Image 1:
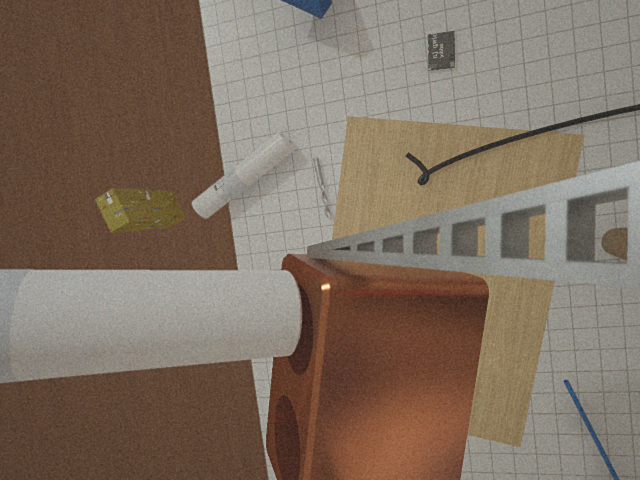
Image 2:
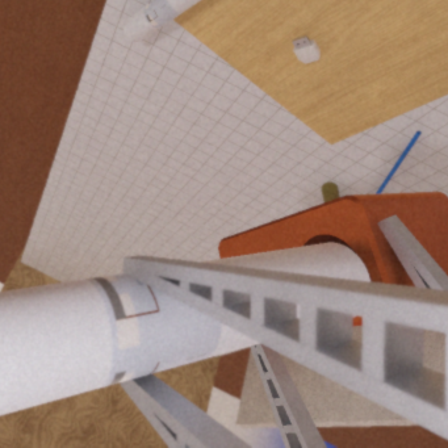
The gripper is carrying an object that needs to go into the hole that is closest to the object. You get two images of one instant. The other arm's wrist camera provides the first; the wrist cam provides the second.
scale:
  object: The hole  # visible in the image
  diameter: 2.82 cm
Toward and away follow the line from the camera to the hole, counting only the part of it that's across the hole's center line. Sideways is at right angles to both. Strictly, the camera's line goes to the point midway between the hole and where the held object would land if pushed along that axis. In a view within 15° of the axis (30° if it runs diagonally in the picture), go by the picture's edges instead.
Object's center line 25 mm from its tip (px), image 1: (204, 316)
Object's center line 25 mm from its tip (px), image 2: (288, 289)
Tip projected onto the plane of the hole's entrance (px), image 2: (346, 278)
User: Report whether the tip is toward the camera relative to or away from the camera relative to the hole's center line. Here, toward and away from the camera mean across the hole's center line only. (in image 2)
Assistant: Toward
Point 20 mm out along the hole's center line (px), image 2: (291, 279)
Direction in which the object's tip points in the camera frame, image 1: [0.92, 0.04, 0.40]
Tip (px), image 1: (288, 312)
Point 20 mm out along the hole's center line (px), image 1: (233, 331)
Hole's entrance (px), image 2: (329, 273)
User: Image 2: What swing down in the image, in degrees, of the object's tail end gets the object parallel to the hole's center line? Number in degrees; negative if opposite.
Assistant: -1
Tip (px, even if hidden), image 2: (338, 279)
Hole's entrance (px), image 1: (297, 328)
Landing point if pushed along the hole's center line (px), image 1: (301, 311)
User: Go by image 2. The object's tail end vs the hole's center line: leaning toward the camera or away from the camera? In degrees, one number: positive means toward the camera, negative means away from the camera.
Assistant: -1
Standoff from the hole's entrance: 4.2 mm
